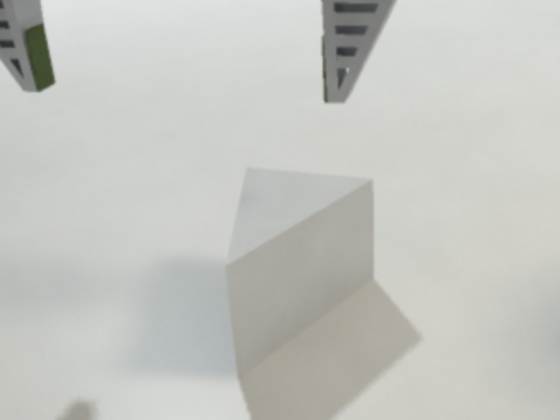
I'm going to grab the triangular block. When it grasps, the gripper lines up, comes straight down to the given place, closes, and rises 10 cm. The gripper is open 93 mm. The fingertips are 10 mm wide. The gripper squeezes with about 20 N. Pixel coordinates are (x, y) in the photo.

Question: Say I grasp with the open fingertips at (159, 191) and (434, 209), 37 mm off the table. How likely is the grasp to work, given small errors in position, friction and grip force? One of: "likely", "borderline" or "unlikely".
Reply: borderline
